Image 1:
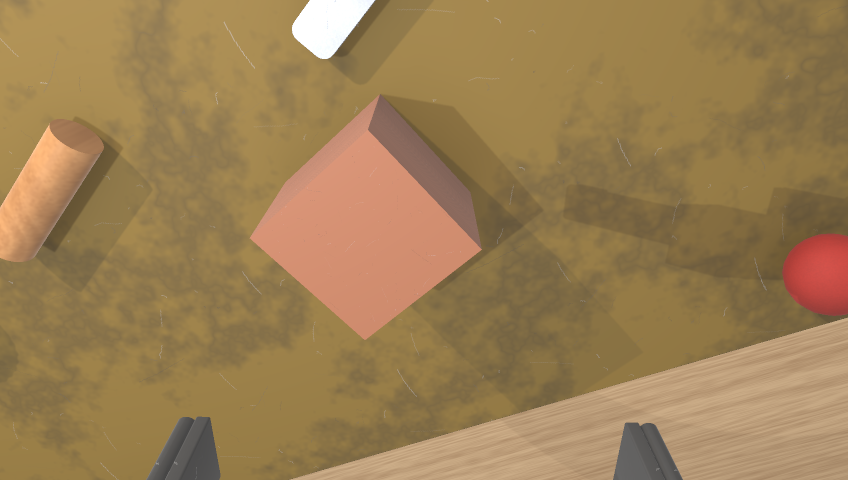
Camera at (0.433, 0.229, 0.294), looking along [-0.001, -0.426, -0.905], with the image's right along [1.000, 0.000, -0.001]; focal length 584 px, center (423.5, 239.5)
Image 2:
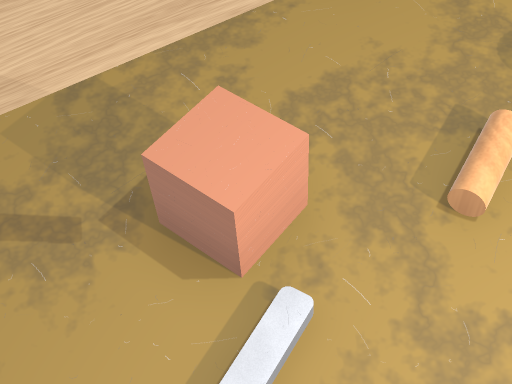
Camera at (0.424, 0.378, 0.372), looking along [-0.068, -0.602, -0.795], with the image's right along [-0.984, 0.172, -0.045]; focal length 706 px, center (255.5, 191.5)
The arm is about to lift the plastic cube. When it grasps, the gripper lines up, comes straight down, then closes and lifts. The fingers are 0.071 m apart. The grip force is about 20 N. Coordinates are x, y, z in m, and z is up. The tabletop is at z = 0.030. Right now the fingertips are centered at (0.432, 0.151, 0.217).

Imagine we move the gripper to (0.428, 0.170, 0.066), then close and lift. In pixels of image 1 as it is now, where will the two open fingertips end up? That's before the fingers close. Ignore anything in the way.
(323, 125) and (502, 128)

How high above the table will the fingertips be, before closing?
0.036 m

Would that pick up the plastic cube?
No
